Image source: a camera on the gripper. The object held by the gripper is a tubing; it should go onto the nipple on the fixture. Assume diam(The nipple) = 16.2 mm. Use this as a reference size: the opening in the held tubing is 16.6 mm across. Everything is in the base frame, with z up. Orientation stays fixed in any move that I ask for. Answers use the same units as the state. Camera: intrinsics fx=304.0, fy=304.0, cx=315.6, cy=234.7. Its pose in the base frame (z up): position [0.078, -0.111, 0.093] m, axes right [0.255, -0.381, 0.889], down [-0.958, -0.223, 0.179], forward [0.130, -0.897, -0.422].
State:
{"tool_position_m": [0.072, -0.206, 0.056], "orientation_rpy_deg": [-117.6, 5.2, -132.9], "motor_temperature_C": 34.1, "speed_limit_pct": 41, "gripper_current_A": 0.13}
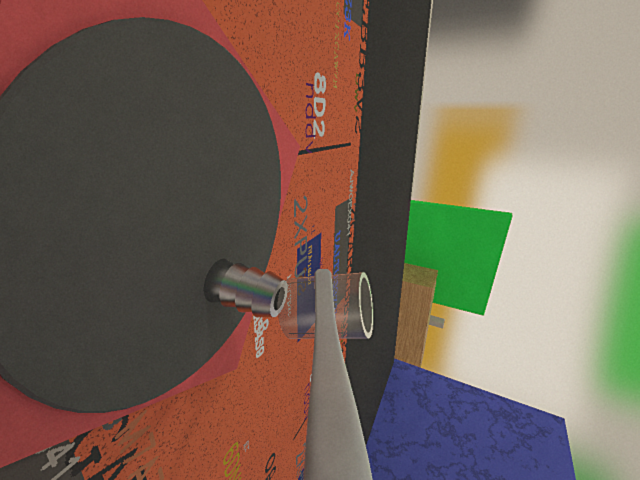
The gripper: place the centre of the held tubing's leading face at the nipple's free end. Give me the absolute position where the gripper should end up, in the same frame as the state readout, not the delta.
[0.074, -0.205, 0.051]
